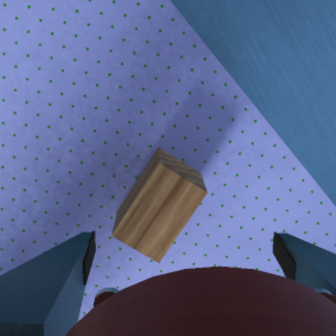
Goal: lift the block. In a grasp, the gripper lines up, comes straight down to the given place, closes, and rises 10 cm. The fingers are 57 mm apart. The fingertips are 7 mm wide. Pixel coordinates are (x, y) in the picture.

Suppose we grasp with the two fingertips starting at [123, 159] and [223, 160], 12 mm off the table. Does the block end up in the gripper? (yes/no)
no
